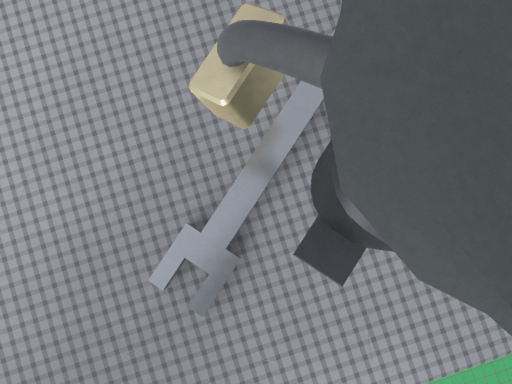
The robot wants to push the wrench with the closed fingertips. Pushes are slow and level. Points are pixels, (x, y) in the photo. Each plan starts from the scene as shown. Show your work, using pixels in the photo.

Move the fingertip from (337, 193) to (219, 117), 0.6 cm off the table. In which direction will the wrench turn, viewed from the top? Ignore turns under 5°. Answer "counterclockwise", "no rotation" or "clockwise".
Center of mass: (263, 165)
Looking along the push, its line passes 0.9 cm right of the center of mass.
Pushing on the right turns it counterclockwise.
Answer: counterclockwise

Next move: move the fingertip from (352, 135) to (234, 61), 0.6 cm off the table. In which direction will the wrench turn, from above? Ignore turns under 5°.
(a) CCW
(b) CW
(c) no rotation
Center of mass: (263, 165)
Looking along the push, its line passes 4.4 cm right of the center of mass.
Pushing on the right turns it counterclockwise.
Answer: a

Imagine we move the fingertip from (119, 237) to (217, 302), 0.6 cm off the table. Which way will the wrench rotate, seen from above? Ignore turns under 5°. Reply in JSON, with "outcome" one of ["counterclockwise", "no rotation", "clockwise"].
Center of mass: (263, 165)
Looking along the push, its line passes 8.2 cm right of the center of mass.
Pushing on the right turns it counterclockwise.
Answer: {"outcome": "counterclockwise"}

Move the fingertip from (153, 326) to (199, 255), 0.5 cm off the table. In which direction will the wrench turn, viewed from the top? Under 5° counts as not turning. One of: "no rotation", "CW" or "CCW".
Center of mass: (263, 165)
Looking along the push, its line passes 0.2 cm left of the center of mass.
That leaves almost no lever to turn it.
Answer: no rotation

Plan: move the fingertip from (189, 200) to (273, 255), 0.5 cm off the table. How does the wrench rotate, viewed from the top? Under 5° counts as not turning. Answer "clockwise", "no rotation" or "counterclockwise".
Center of mass: (263, 165)
Looking along the push, its line passes 4.2 cm right of the center of mass.
Pushing on the right turns it counterclockwise.
Answer: counterclockwise

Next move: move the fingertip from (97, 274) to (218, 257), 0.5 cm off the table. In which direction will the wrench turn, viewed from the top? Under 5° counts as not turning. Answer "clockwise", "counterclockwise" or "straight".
Center of mass: (263, 165)
Looking along the push, its line passes 5.1 cm right of the center of mass.
Pushing on the right turns it counterclockwise.
Answer: counterclockwise
